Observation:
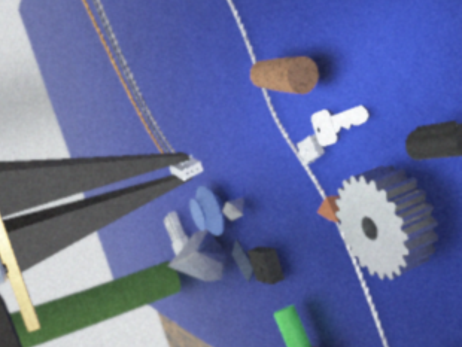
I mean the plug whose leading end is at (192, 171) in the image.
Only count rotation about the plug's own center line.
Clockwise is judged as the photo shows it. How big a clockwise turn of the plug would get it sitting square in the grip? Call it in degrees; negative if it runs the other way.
9
